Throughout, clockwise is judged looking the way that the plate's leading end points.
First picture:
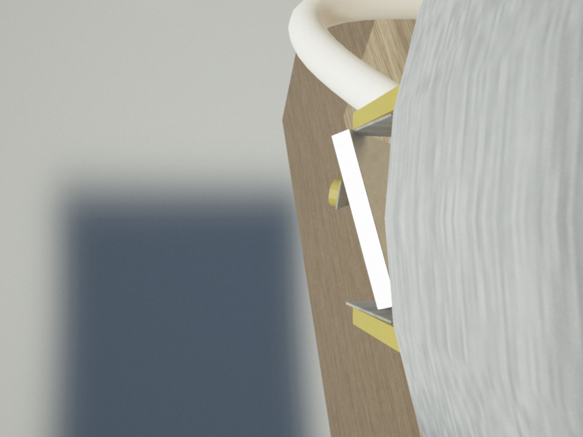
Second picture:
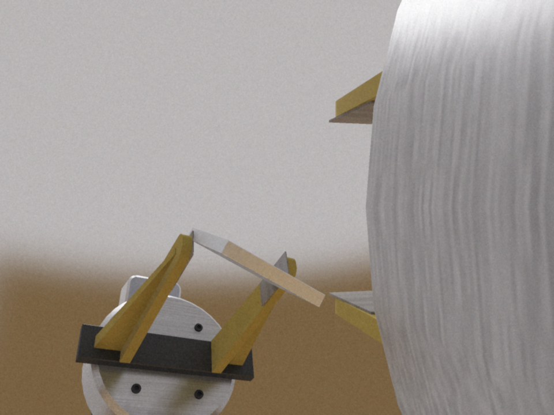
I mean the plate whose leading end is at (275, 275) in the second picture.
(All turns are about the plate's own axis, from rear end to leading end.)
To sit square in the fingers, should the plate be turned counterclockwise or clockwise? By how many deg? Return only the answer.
clockwise, 16 degrees
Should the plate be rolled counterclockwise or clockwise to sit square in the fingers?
clockwise
